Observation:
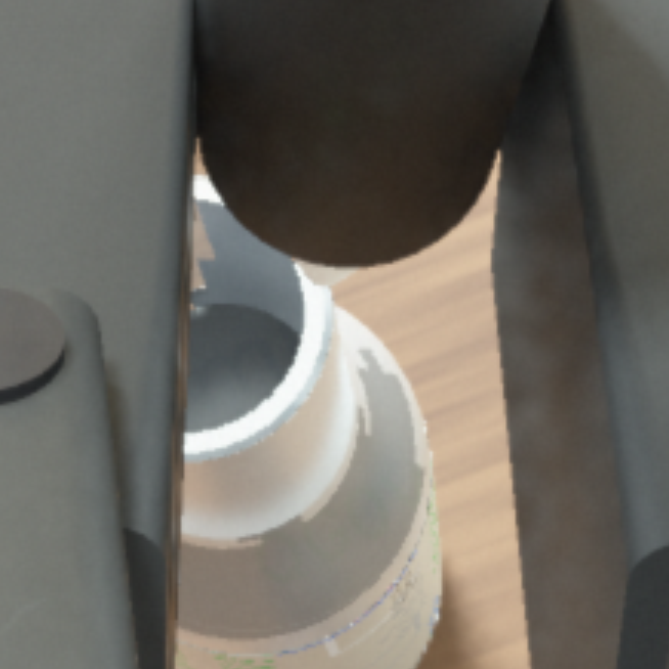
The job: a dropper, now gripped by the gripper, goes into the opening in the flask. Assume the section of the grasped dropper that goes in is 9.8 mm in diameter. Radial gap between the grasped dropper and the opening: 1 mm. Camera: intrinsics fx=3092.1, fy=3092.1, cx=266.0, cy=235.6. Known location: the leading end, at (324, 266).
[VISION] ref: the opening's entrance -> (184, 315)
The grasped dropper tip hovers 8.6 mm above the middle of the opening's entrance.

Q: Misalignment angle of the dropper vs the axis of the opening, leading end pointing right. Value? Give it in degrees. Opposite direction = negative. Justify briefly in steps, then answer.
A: Leading end at (324, 266)
30 mm back along its center line: (357, 64)
If it were straight, that would be at (281, 62)
The difference has a component of 75.5 px right
At about 27.63 px/mm, that's 75.5 / 27.63 = 2.7 mm
Its top leans asin(2.7 / 30) = 5° that way, so its leading end points left
Final answer: -5
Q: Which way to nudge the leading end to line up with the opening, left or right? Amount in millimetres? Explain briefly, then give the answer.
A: Leading end at (324, 266), opening at (184, 315)
Gap along the axis ≈ 8.6 mm
Pushed straight in, it lands at (334, 309)
Its miss has a component of 149.5 px right
Scale that way ≈ 20.67 px/mm
Offset = 149.5 / 20.67 = 7.2 mm
Final answer: left, 7.2 mm
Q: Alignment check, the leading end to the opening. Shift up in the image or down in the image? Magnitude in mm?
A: down, 0.1 mm
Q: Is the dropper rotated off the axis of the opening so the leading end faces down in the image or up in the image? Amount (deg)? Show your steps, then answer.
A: Leading end at (324, 266)
30 mm back along its center line: (357, 64)
If it were straight, that would be at (281, 62)
The difference has a component of 3.0 px down in the image
At about 26.34 px/mm, that's 3.0 / 26.34 = 0.1 mm
Its top leans asin(0.1 / 30) = 0° that way
Final answer: 0°
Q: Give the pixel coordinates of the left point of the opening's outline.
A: (64, 317)
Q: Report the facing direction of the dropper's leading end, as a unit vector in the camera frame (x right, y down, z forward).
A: [-0.02, 0.25, 0.97]
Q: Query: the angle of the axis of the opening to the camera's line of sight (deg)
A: 14°
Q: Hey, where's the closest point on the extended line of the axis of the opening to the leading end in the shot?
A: (166, 271)
